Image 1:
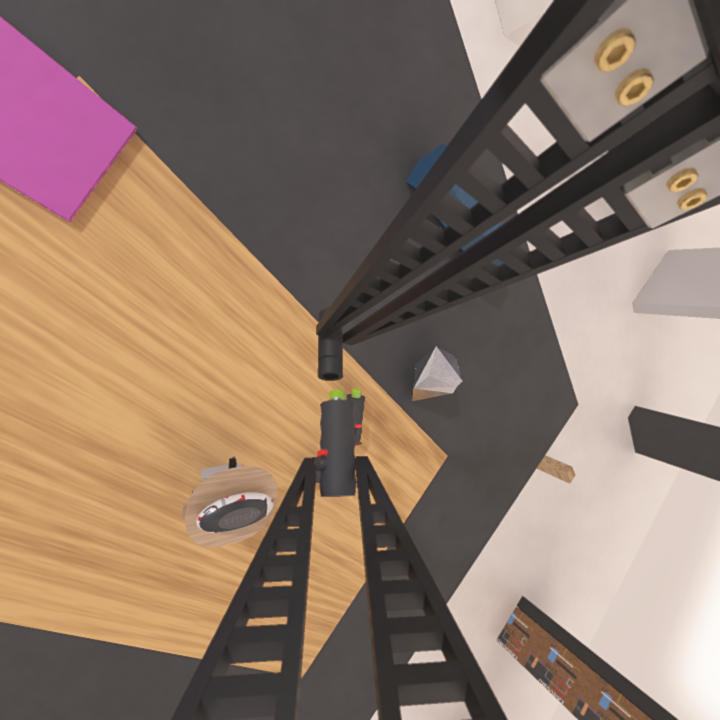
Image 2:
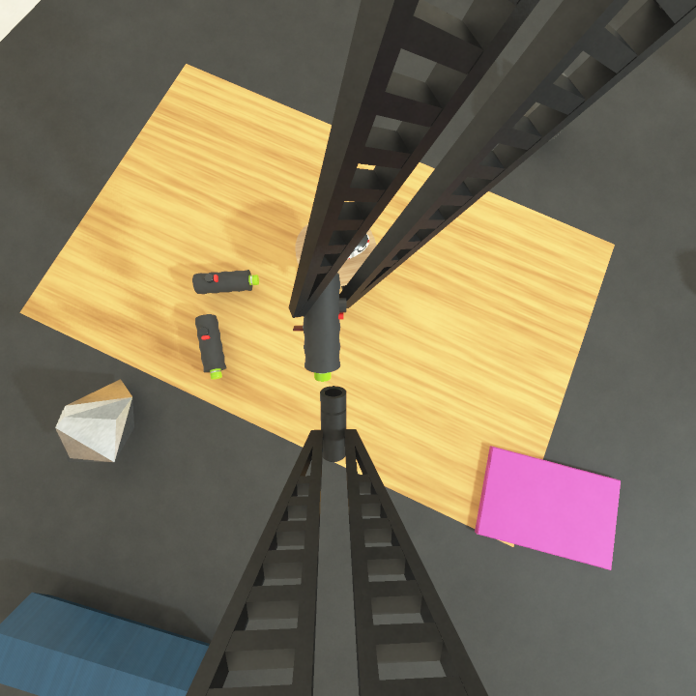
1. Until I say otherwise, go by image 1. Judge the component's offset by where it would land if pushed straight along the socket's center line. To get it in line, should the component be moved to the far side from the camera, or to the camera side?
To the camera side, 3 mm.

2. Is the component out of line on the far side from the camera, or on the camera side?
On the far side from the camera, 3 mm.

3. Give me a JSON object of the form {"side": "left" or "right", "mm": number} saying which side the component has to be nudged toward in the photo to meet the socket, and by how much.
{"side": "left", "mm": 3}

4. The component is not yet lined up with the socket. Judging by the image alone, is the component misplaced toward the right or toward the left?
Toward the right

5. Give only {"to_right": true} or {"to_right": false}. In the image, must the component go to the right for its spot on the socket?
{"to_right": false}
